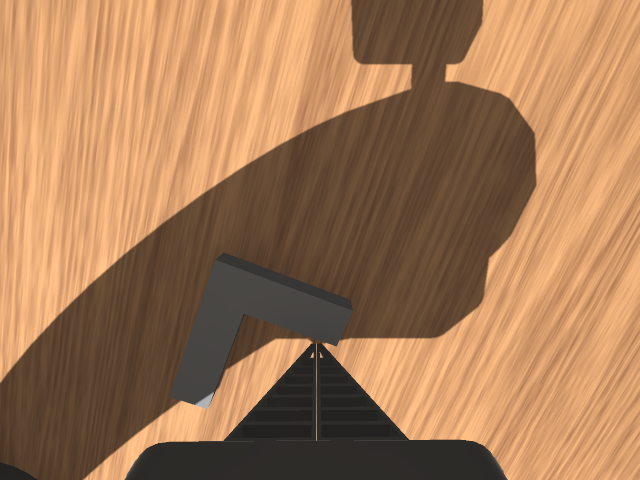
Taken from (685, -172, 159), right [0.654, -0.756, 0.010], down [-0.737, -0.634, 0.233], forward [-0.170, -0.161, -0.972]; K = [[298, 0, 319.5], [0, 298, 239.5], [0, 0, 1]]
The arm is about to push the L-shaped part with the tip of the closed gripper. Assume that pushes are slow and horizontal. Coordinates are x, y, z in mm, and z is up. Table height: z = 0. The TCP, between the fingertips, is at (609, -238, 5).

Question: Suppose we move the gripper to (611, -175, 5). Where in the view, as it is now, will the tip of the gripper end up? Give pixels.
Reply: (232, 278)

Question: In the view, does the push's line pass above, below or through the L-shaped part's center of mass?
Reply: Above it

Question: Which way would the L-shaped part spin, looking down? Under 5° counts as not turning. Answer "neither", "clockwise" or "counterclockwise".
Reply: counterclockwise

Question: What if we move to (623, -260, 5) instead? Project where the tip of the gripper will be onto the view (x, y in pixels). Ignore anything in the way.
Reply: (362, 352)
